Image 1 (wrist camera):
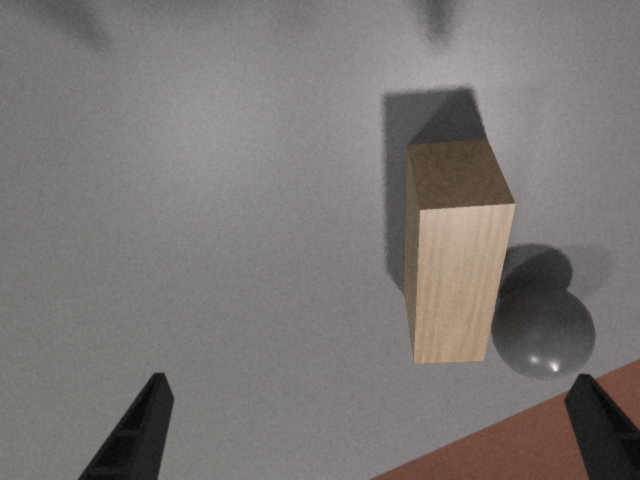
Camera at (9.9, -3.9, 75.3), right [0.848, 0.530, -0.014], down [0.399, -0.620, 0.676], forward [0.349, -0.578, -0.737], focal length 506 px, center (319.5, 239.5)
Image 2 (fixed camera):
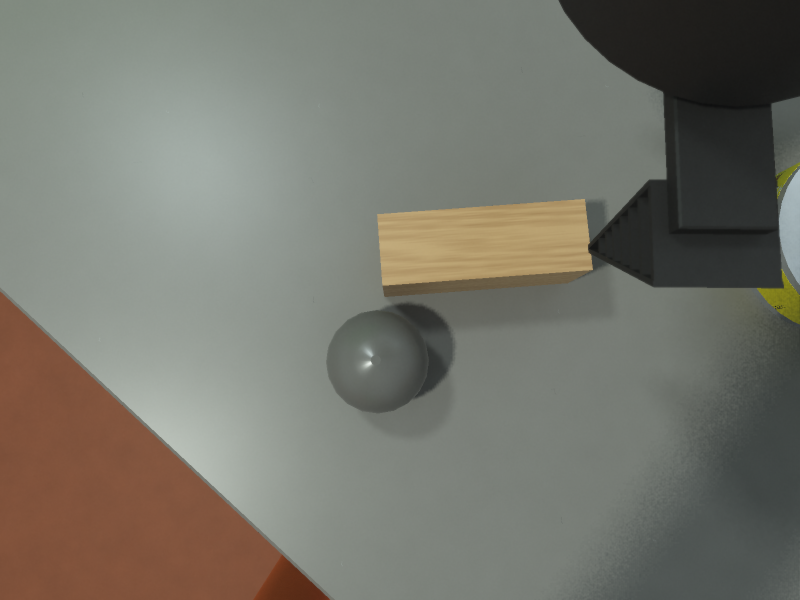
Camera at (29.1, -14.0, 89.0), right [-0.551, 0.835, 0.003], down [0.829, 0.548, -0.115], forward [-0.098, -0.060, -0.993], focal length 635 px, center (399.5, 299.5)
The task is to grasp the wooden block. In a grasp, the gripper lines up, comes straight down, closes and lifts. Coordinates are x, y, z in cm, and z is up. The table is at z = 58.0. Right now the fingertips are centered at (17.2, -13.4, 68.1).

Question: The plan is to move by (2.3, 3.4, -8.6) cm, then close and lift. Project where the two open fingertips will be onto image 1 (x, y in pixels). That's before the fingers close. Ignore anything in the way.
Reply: (316, 157) and (606, 155)

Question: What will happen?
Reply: It's held firmly, and lifts cleanly.

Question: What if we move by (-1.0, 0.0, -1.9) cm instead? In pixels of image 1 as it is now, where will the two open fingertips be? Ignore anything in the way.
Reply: (153, 316) and (524, 316)

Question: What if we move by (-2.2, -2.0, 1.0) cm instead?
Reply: (52, 429) and (463, 432)

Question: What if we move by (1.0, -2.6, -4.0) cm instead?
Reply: (197, 328) and (492, 328)

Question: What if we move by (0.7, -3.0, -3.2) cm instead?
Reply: (179, 347) and (482, 348)
